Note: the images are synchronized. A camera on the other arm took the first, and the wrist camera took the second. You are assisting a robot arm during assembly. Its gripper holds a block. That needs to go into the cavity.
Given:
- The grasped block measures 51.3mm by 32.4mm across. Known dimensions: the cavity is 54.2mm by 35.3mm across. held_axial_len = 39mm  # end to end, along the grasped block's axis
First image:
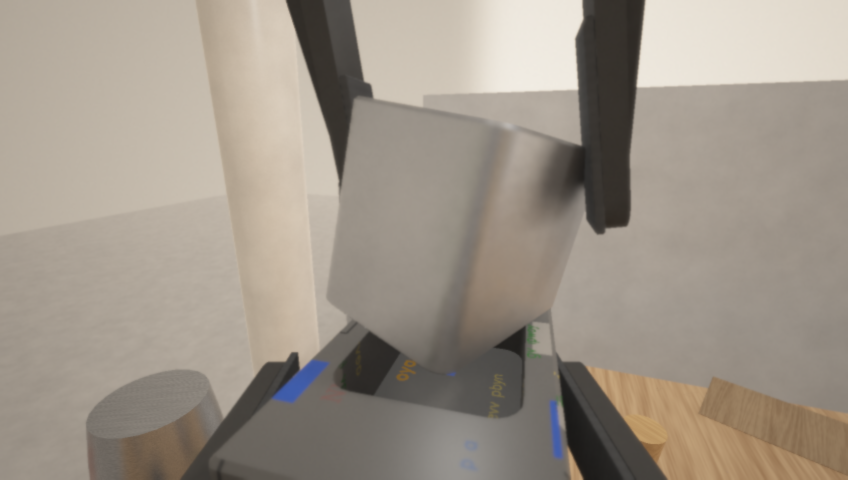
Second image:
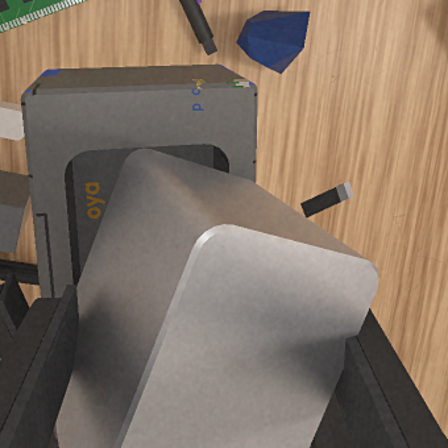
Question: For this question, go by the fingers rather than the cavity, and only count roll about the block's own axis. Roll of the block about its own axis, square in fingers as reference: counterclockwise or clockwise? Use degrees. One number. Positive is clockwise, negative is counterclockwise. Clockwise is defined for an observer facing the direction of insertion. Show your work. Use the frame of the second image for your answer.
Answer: Across its leading end, its midline runs from (117, 380) to (200, 167)
Square in the fingers, that would run from (161, 376) to (154, 163)
So it's rolled about 23° clockwise
So: 23
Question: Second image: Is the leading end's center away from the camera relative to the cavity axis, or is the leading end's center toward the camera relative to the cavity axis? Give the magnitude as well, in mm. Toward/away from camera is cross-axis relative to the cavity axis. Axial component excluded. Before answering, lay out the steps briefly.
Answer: The second image: leading end at (158, 276), cavity at (152, 262)
The first image: leading end at (451, 301), cavity at (448, 329)
Let g be the gap along the axis, d the offset away from the second image's camera, and s the offset to the right in the second image
s ≈ 0.7 mm
In the second image it looks 3.0 mm out along the axis: 0.49 g + 0.87 d - 0.01 s = 3.0
In the first image it looks 6.4 mm out along the axis: 0.89 g - 0.46 d - 0.04 s = 6.4
Solving: g = 7.0 mm, d = -0.5 mm
So: 0.5 mm toward
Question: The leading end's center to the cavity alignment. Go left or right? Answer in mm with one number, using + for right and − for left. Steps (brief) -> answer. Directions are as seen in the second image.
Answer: Leading end at (158, 276), cavity at (152, 262)
Gap along the axis ≈ 7.0 mm
Pushed straight in, it lands at (155, 259)
Its miss has a component of 3.1 px right
Scale that way ≈ 4.48 px/mm
Offset = 3.1 / 4.48 = 0.7 mm
So: -0.7
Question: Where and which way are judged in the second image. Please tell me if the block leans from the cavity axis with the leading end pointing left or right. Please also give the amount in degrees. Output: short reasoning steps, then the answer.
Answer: Leading end at (158, 276)
30 mm back along its center line: (213, 368)
If it were straight, that would be at (175, 377)
The difference has a component of 39.0 px right
At about 6.45 px/mm, that's 39.0 / 6.45 = 6.0 mm
Its rear end leans asin(6.0 / 30) = 12° that way, so its leading end points left
So: 12° left
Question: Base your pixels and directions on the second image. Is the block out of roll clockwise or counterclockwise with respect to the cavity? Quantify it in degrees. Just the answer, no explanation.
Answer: 24° clockwise
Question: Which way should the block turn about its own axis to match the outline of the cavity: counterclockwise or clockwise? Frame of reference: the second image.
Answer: counterclockwise
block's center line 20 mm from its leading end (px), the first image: (472, 219)
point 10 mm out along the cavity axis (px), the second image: (156, 286)
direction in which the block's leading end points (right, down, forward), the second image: [-0.37, -0.22, 0.90]
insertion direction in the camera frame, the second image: [-0.17, -0.25, 0.95]
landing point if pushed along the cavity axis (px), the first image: (451, 329)
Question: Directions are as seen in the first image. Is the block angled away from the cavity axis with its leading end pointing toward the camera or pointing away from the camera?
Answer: away
